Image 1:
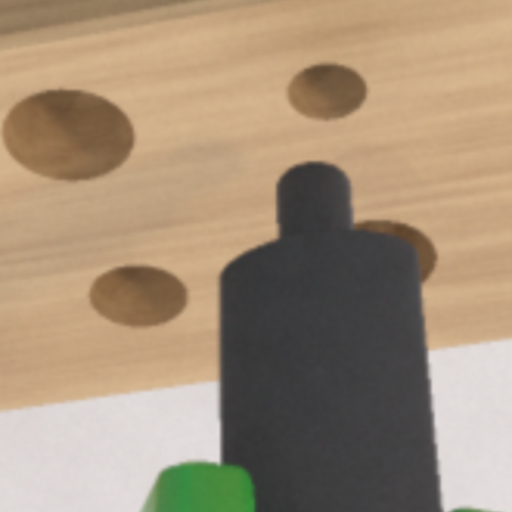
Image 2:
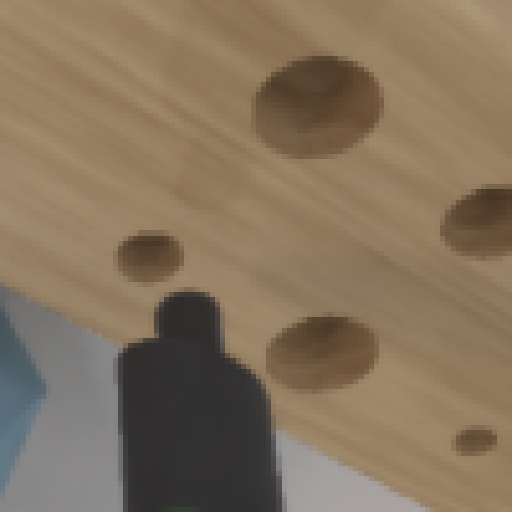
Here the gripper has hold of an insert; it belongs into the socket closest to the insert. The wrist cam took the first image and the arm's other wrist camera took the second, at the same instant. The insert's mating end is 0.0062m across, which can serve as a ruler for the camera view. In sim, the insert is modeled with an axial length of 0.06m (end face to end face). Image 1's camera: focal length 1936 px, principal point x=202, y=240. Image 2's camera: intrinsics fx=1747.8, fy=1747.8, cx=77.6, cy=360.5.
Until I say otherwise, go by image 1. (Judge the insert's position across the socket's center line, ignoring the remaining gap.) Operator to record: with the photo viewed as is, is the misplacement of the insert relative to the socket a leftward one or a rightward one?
Leftward

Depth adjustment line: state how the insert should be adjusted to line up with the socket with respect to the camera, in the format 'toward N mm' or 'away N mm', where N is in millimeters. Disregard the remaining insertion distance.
toward 3 mm

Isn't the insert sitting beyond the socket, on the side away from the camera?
Yes

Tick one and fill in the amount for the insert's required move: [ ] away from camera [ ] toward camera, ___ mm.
Toward camera, 3 mm
